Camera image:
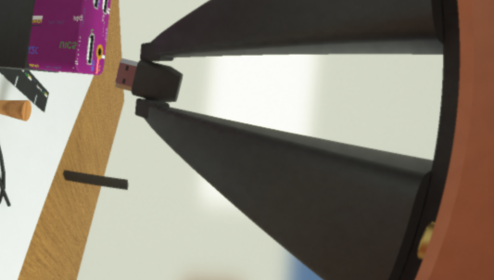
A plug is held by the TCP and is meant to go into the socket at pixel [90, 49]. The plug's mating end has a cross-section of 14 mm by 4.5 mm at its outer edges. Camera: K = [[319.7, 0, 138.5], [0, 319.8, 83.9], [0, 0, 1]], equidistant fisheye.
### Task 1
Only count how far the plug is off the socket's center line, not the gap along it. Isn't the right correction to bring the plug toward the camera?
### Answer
No
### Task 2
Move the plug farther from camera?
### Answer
Yes
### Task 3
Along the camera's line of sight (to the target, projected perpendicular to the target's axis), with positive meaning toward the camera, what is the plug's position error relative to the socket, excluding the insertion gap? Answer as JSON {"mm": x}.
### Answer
{"mm": 5}
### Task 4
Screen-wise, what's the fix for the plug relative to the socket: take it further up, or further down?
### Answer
Take it further up on the screen.
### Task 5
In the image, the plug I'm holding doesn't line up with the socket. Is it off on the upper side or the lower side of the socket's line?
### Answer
lower
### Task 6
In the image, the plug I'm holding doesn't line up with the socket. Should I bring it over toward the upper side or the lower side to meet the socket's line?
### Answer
upper
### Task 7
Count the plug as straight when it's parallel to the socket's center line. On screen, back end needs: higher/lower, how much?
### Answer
Higher, 9°
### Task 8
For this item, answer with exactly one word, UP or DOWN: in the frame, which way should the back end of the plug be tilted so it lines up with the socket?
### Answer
UP
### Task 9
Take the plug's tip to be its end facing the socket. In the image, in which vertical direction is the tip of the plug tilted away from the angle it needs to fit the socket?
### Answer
Up
